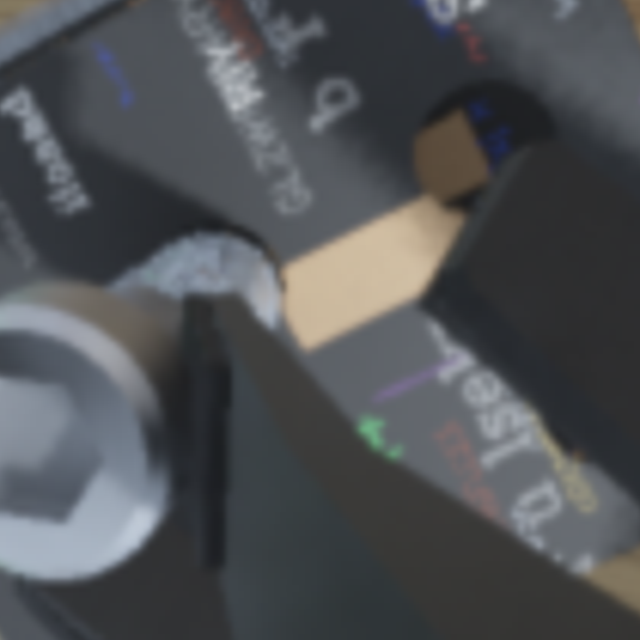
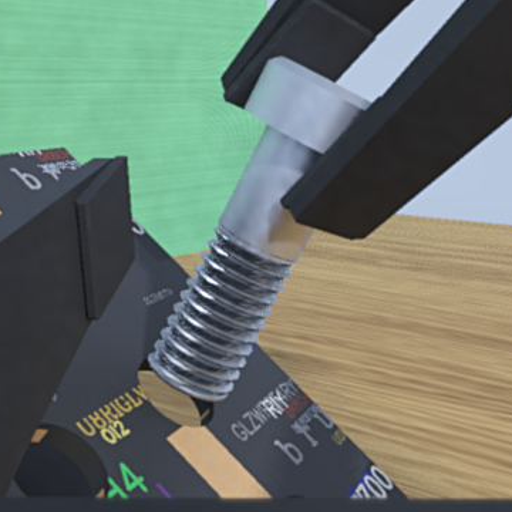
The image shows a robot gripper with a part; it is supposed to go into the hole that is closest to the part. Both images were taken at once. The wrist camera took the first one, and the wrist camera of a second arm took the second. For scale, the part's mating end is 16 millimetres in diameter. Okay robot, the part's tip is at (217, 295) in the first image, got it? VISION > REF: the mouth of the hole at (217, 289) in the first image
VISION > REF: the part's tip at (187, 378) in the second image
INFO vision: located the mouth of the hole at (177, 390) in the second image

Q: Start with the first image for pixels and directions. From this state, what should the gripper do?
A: Tilt the part's tail end 18° right, pivoting on its leading end. Then push it straight in.

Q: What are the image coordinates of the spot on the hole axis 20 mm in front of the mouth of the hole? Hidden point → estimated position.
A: (222, 335)

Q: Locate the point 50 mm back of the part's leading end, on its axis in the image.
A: (60, 423)

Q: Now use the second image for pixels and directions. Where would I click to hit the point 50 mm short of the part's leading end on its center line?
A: (316, 127)

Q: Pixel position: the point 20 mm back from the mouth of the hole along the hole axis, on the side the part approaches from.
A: (243, 314)

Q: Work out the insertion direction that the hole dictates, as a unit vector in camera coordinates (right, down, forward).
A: [-0.63, 0.71, 0.32]

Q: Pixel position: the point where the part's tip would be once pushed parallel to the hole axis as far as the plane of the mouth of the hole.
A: (176, 390)

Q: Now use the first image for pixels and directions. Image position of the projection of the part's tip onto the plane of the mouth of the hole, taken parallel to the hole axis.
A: (216, 289)
